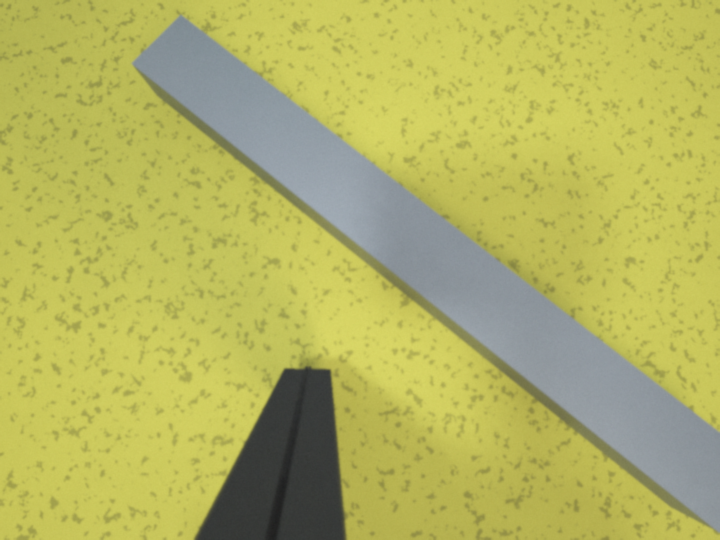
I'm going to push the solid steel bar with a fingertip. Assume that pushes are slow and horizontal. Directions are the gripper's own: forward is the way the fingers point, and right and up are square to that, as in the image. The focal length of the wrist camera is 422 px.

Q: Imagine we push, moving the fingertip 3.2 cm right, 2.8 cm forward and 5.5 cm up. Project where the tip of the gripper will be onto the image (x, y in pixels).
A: (431, 163)

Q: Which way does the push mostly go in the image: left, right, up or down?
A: up

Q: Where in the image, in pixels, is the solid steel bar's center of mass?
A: (422, 257)

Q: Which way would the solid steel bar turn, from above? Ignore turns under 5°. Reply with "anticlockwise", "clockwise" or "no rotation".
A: clockwise

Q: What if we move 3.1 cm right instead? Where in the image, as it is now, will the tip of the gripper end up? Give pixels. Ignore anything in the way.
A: (431, 393)

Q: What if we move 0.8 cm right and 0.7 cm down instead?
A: (338, 414)
